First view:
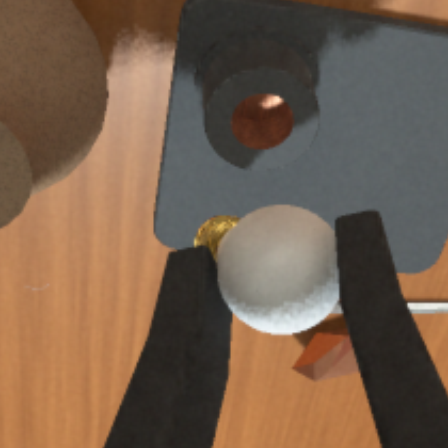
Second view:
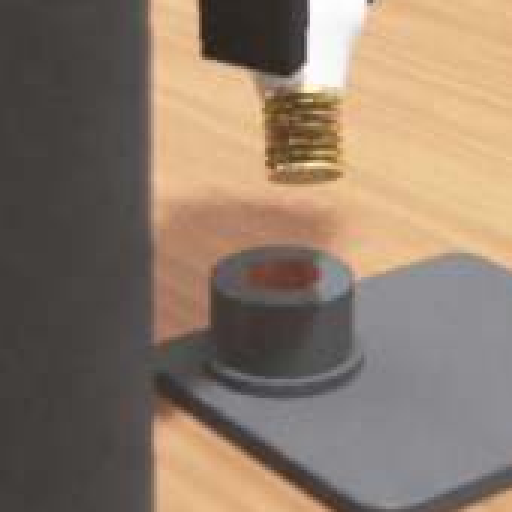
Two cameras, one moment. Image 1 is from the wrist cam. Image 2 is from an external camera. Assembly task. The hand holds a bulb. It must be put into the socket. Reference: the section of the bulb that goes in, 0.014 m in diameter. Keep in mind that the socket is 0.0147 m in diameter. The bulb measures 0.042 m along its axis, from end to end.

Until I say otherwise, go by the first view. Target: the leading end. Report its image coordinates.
[221, 245]
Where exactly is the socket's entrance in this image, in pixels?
[262, 122]
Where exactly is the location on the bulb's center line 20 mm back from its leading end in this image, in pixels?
[260, 260]
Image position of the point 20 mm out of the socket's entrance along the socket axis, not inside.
[269, 169]
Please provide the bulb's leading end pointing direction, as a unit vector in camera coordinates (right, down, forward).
[-0.45, -0.21, 0.87]
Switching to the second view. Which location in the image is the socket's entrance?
[282, 273]
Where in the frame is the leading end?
[305, 176]
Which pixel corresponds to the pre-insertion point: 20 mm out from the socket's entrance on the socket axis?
[282, 172]
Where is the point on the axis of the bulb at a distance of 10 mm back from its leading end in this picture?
[302, 119]
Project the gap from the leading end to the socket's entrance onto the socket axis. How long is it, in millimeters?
26.3 mm
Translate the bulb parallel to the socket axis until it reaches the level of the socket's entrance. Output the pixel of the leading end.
[304, 316]
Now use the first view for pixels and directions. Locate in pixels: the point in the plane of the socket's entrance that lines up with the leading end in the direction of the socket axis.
[217, 178]
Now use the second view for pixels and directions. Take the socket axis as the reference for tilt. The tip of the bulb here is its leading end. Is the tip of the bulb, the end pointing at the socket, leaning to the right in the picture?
Yes
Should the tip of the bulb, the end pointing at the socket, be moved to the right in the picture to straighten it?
No
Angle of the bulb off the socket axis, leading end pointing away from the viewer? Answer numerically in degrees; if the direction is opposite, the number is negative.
-34
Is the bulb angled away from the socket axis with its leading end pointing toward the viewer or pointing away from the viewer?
toward
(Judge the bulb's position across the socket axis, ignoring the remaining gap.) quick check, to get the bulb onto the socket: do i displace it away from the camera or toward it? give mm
away from the camera, 18.2 mm
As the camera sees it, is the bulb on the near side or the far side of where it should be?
the near side
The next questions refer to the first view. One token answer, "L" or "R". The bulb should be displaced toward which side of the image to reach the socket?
R
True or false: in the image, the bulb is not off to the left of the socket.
False
